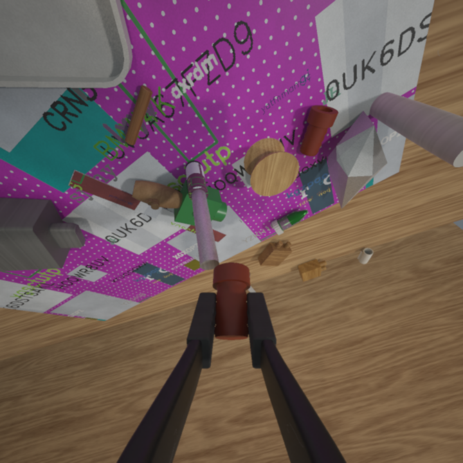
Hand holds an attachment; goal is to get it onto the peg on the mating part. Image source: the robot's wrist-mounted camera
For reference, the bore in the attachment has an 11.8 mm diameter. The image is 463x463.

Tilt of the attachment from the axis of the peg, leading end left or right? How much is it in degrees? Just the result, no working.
Right, 12°
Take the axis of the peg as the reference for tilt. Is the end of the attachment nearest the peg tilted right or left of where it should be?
right
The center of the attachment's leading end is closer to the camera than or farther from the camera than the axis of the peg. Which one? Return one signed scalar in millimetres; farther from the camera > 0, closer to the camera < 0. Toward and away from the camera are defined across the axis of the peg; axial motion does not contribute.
3.3
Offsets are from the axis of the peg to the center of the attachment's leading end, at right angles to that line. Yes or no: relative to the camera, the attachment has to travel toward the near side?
Yes
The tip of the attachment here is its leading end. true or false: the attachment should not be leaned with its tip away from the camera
false
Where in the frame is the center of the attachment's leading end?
[231, 270]
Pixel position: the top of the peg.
[209, 265]
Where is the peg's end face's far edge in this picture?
[211, 269]
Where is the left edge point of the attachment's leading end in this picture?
[213, 270]
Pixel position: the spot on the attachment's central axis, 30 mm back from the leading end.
[231, 328]
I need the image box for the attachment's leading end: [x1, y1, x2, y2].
[213, 262, 249, 277]
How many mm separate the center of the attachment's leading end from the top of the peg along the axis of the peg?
4.5 mm
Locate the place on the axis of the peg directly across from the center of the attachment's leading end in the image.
[210, 272]
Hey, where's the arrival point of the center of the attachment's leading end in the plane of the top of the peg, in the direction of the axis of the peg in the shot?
[229, 263]
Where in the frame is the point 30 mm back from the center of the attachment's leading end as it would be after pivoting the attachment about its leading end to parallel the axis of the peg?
[244, 326]
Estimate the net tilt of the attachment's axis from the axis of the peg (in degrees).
13°
